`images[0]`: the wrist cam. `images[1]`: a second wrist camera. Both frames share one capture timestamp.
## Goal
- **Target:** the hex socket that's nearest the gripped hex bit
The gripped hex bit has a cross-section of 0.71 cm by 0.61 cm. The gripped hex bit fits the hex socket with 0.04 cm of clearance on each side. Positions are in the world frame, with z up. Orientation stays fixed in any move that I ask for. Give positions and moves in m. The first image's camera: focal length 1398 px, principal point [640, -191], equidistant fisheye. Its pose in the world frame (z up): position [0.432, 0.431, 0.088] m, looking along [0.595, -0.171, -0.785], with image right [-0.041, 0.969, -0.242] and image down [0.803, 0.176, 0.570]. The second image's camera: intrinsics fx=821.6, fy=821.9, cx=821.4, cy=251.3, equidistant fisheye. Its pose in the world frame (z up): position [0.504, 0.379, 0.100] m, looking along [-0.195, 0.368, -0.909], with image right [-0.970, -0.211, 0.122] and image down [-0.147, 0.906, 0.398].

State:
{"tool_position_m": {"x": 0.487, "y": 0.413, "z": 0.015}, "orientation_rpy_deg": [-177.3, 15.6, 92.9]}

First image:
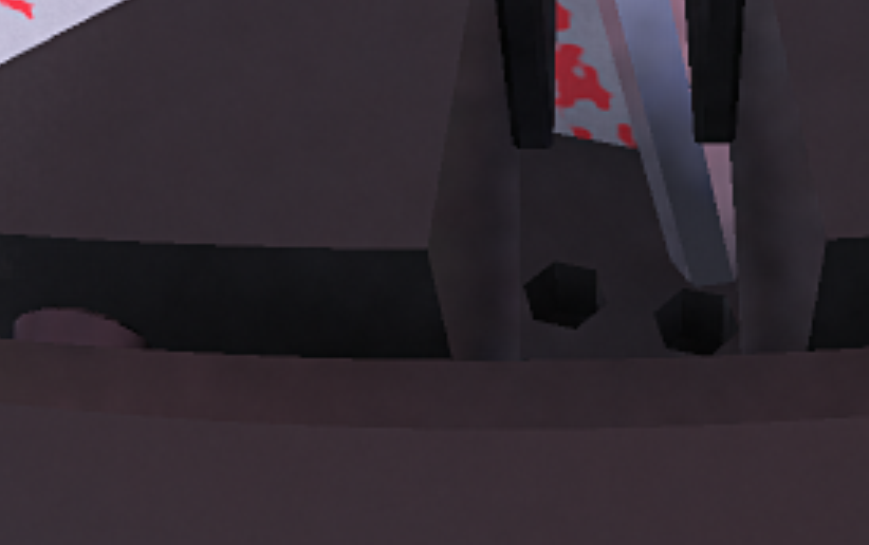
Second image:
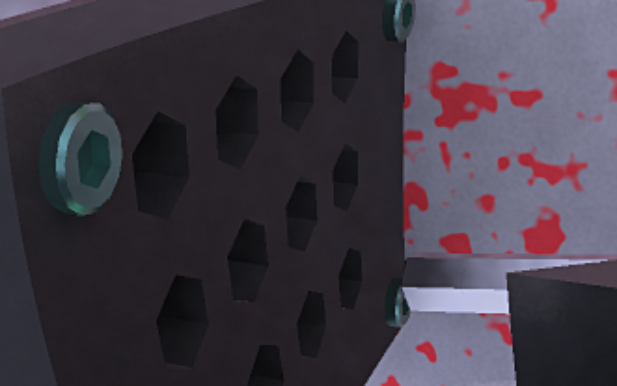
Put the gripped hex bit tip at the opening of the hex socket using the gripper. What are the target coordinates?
{"x": 0.494, "y": 0.413, "z": 0.018}
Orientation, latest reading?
[-177.3, 15.6, 92.9]
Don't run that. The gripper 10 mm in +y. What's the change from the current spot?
{"x": 0.000, "y": 0.010, "z": 0.000}
